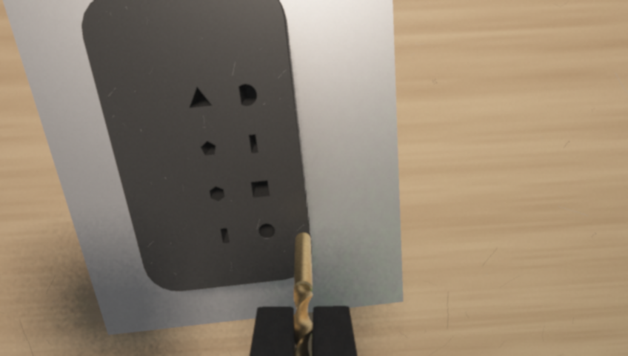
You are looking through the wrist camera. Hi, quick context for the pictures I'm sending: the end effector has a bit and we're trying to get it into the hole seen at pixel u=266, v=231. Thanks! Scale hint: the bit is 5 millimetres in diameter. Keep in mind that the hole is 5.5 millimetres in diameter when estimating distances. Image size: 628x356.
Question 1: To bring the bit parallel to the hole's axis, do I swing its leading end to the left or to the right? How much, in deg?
Left, 1.0 deg
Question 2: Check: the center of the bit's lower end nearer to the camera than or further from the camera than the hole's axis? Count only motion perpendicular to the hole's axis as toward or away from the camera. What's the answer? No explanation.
Nearer
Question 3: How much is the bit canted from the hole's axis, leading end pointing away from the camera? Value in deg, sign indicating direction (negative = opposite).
-0.2
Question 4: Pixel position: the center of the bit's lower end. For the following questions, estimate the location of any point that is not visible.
[303, 238]
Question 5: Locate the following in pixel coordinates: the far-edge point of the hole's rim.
[266, 238]
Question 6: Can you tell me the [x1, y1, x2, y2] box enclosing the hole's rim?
[258, 223, 274, 238]
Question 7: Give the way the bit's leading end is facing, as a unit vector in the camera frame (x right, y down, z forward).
[-0.02, -0.32, 0.95]
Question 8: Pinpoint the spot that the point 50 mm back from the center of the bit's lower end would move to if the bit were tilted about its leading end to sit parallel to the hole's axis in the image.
[307, 346]
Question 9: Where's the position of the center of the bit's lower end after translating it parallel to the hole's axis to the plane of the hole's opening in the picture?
[302, 230]
